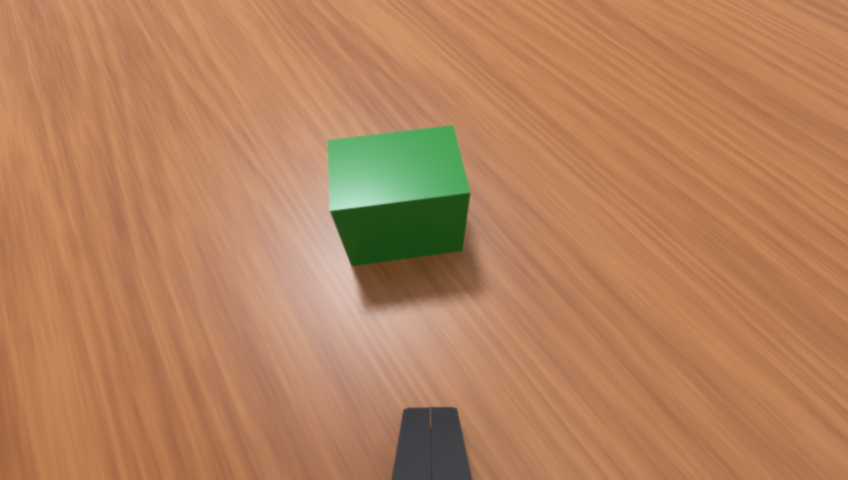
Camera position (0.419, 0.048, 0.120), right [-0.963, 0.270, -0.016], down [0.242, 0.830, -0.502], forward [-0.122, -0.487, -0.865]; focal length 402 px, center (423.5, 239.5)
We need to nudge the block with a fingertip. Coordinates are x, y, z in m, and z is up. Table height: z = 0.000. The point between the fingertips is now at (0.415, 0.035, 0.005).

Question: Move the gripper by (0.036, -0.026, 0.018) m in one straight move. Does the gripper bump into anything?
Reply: No.

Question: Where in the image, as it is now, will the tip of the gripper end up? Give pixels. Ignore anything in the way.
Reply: (259, 338)

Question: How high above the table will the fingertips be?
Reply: 0.024 m
